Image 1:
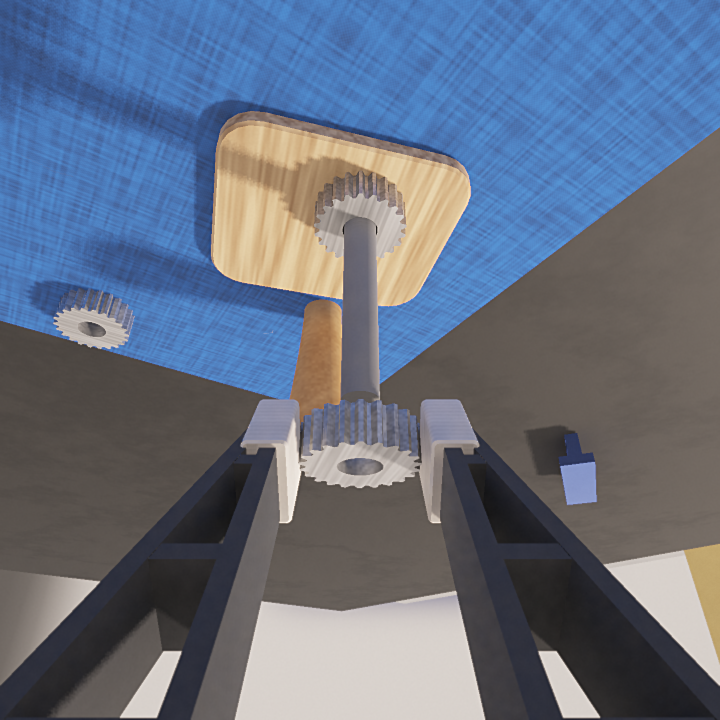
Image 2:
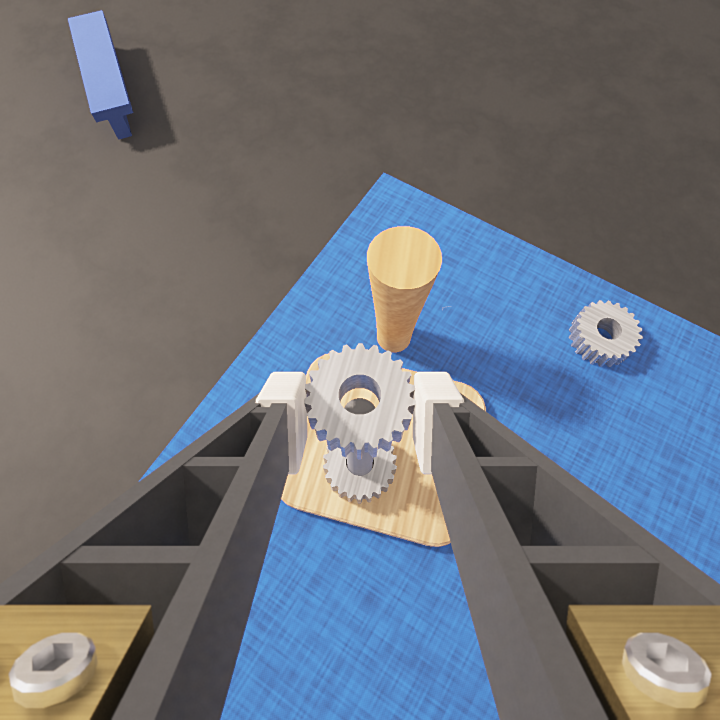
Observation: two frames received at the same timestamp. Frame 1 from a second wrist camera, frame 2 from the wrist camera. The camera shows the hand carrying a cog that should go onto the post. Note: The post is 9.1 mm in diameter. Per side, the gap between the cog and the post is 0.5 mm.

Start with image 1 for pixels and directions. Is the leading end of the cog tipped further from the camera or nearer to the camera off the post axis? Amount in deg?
0°

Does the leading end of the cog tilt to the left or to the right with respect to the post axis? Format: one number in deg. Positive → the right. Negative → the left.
0

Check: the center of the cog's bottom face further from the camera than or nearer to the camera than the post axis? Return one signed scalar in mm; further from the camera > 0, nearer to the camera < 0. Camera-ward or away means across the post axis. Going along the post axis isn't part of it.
0
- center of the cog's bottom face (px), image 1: (360, 427)
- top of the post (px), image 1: (360, 400)
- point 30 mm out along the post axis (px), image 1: (360, 533)
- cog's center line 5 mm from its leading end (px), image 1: (360, 448)
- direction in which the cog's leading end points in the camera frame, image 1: [0.00, -0.84, 0.54]
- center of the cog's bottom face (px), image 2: (359, 407)
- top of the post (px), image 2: (359, 414)
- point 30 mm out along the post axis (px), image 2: (359, 370)
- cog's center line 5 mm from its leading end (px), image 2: (359, 400)
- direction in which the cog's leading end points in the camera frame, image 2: [0.00, 0.40, 0.92]
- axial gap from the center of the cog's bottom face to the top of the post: 7 mm
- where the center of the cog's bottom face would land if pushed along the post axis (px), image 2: (359, 415)
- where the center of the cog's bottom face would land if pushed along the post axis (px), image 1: (360, 400)
